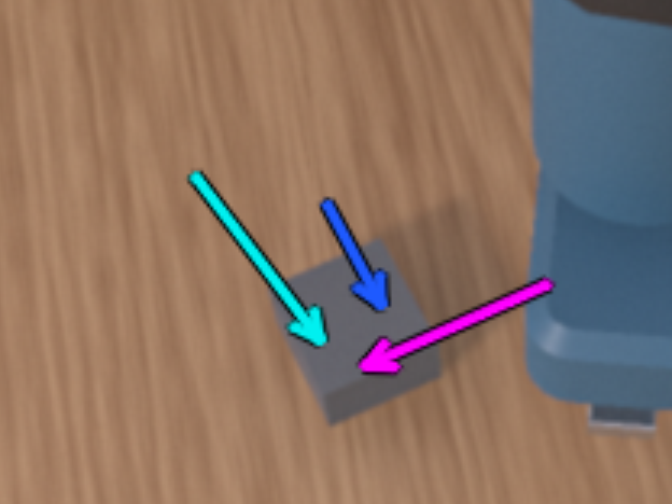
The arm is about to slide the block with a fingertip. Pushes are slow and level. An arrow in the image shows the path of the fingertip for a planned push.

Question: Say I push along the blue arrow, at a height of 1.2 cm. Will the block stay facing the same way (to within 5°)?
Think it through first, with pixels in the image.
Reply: The push goes from [327, 204] to [381, 304].
In the image, it goes mostly down.
The center of mass is at [355, 332]. Projected to the push's height, it's at [354, 327].
The push's line passes right of the center of mass.
Pushing down, right of the center of mass, turns it clockwise.
Answer: No
